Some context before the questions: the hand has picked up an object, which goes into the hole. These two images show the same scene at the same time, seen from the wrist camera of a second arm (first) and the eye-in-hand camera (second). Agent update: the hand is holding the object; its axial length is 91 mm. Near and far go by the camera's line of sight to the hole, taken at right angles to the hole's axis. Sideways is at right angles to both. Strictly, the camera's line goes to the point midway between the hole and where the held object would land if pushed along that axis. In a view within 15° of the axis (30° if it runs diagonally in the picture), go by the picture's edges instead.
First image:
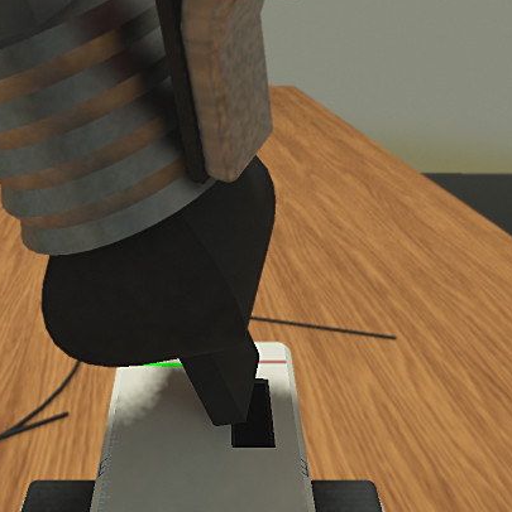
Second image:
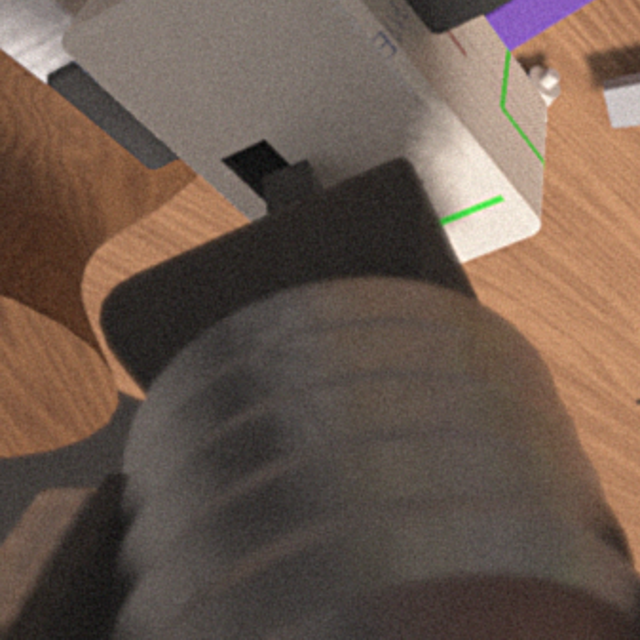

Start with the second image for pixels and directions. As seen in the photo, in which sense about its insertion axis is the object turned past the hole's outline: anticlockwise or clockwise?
clockwise
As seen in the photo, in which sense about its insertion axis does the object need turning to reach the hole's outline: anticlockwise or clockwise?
anticlockwise
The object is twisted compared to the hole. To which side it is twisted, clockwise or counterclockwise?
Clockwise
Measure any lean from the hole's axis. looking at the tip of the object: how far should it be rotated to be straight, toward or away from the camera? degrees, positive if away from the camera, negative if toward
-19°
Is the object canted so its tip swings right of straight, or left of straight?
Left
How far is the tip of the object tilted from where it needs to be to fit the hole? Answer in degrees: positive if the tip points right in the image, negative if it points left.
-13°
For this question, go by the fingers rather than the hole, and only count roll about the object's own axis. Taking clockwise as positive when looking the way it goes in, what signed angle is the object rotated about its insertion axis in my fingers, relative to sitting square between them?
-19°
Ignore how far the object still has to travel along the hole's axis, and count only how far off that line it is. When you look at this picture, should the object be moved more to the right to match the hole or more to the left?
left
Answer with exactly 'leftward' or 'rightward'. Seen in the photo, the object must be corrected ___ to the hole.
leftward
